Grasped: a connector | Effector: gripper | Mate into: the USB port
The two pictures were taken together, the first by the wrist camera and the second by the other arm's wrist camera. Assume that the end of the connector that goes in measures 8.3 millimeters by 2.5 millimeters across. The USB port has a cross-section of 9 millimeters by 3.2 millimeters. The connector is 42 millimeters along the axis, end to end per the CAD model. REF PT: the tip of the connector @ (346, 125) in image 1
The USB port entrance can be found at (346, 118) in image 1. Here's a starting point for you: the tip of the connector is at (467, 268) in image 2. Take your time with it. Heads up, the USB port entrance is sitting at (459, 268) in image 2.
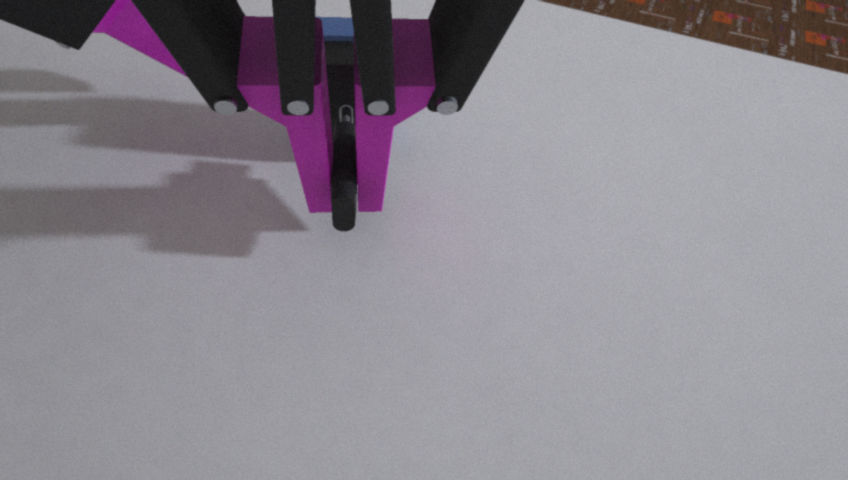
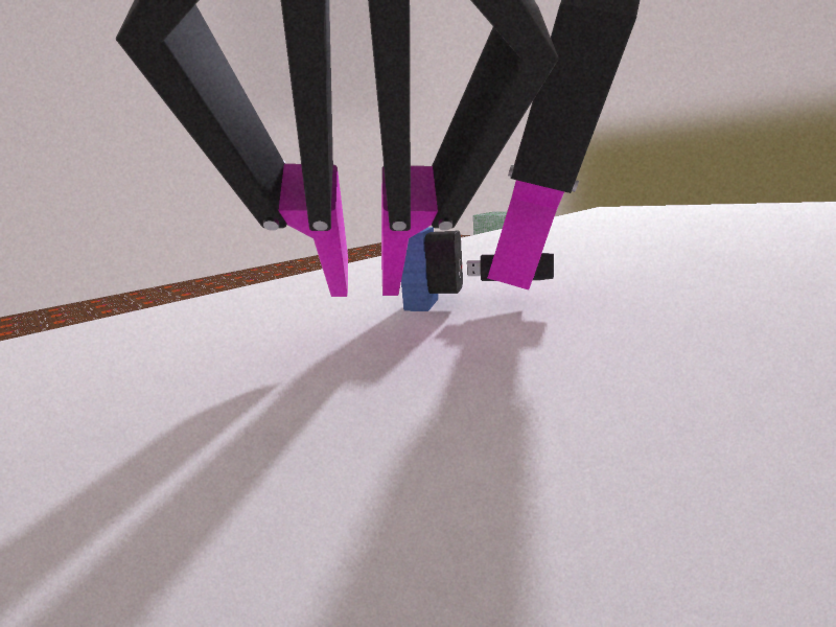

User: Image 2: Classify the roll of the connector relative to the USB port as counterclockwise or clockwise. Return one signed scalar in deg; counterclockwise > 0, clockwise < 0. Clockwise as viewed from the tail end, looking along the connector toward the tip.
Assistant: 0.0
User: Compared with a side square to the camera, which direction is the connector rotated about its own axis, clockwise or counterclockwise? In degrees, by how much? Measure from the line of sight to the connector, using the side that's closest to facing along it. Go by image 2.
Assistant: Hard to tell from this view: somewhere between 0.0° and 31.0° counterclockwise. I'd look again from closer, or from another side.
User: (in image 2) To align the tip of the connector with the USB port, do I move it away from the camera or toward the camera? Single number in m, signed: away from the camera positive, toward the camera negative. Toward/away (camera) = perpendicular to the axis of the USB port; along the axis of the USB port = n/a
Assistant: 0.000
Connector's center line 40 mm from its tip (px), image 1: (343, 209)
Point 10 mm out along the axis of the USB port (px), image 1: (346, 136)
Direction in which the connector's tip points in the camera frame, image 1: [-0.07, -0.69, 0.72]
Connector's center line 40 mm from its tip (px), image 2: (549, 266)
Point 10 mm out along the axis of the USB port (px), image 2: (479, 267)
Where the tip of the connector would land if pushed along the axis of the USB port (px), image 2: (459, 268)
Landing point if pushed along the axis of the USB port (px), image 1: (346, 119)
